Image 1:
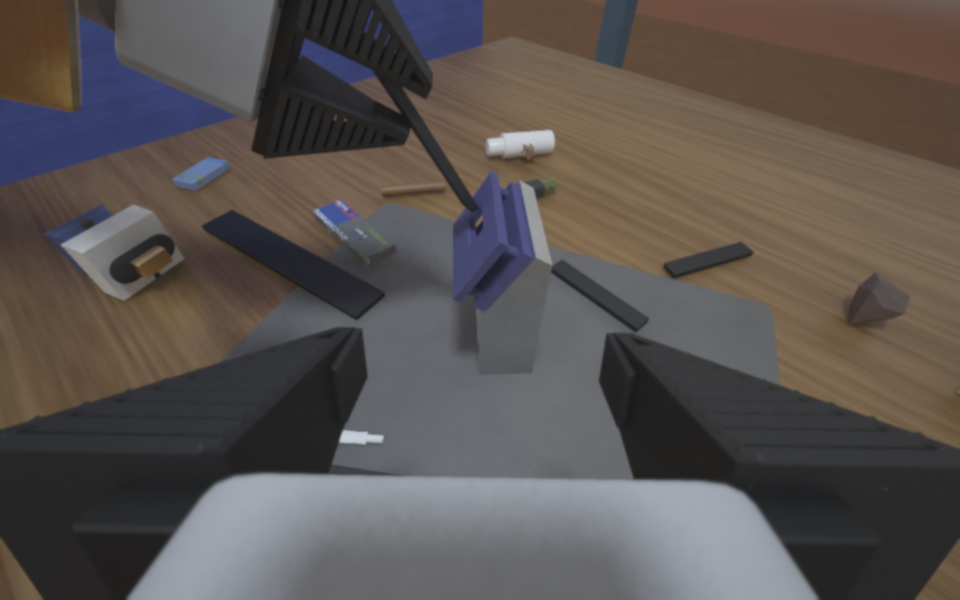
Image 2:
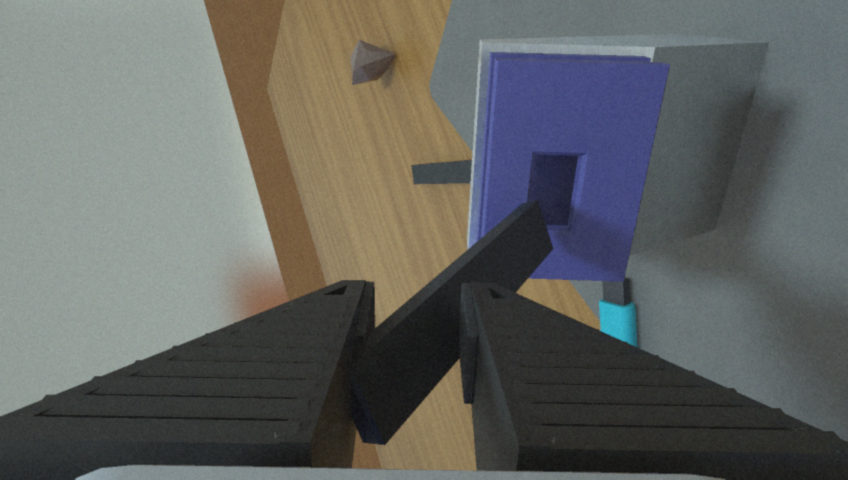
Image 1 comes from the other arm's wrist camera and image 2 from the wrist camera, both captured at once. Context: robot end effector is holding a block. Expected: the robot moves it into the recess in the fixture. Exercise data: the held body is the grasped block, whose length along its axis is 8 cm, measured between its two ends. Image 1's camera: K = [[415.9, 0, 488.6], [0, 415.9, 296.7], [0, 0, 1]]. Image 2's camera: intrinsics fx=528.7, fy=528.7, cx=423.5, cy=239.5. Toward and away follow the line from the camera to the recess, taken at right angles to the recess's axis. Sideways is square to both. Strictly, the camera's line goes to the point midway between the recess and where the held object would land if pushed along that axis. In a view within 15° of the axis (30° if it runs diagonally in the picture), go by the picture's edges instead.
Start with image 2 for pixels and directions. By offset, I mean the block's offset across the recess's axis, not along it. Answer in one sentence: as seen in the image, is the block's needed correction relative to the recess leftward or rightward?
Its needed correction is rightward.
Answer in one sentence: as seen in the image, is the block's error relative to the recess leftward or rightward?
Its error is leftward.
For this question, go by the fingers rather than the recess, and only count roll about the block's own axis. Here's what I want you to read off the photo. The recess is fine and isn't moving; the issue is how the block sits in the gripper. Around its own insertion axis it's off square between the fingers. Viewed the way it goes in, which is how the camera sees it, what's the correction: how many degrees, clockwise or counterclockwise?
25 degrees clockwise
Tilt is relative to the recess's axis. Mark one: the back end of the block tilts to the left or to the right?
left
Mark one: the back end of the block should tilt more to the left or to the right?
right
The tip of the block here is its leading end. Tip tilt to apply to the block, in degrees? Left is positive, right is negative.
+26°
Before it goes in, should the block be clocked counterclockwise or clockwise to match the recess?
clockwise
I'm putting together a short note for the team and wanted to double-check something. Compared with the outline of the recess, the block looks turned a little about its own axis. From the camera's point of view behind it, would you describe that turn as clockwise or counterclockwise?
Counterclockwise
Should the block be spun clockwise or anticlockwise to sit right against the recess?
clockwise
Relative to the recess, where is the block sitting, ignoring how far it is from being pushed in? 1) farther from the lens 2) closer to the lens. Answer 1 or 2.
1
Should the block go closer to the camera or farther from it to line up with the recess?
Closer
